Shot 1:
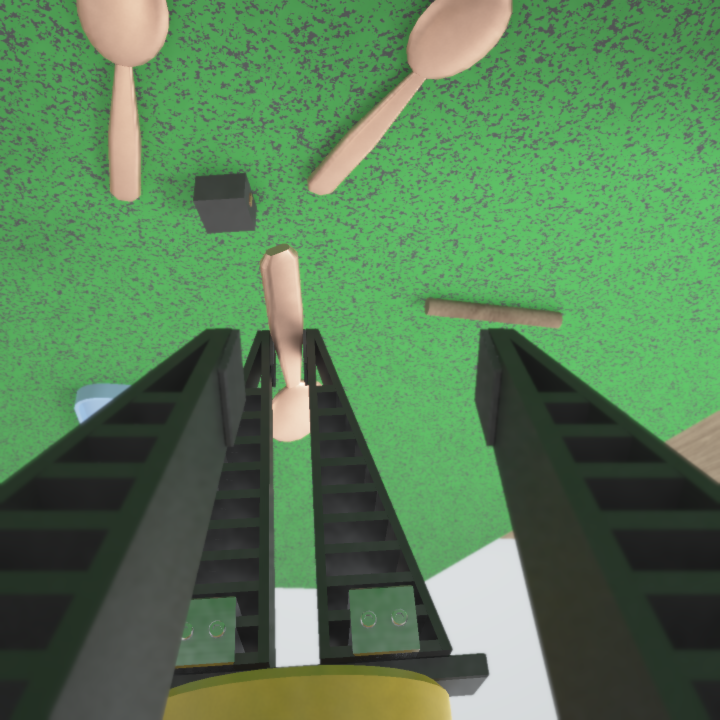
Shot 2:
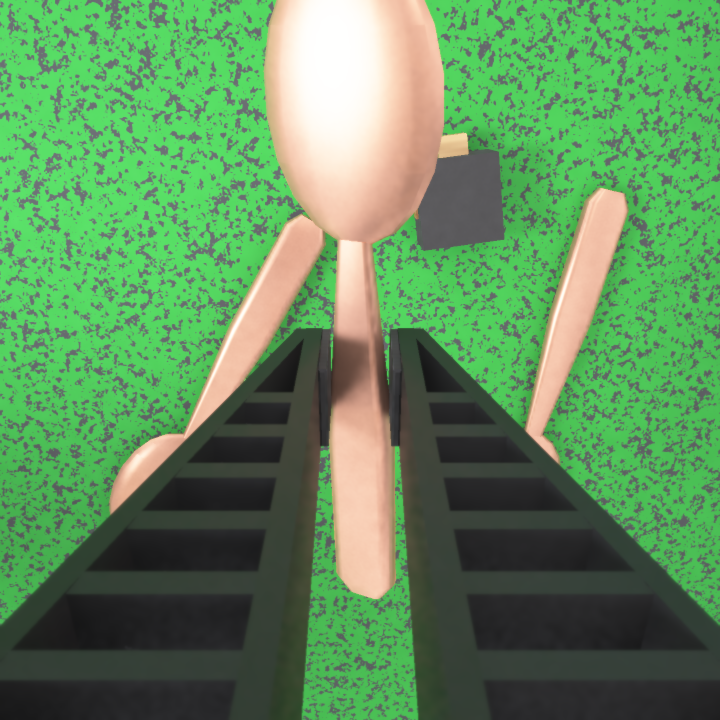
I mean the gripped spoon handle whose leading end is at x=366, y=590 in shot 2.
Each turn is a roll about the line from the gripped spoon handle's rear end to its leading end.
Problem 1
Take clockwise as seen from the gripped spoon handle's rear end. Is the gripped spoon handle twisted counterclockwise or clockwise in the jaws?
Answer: clockwise
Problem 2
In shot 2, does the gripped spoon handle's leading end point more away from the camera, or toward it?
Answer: away
